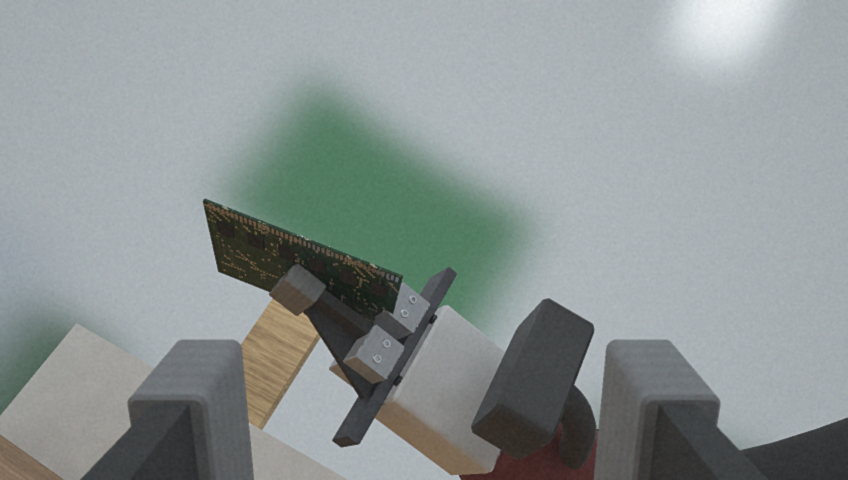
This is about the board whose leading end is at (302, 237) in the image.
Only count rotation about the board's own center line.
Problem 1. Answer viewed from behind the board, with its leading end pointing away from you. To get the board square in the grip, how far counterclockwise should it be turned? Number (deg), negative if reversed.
+7.8

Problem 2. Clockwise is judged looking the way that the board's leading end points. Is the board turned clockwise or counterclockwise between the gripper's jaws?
clockwise

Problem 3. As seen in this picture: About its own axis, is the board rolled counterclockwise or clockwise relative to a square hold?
counterclockwise
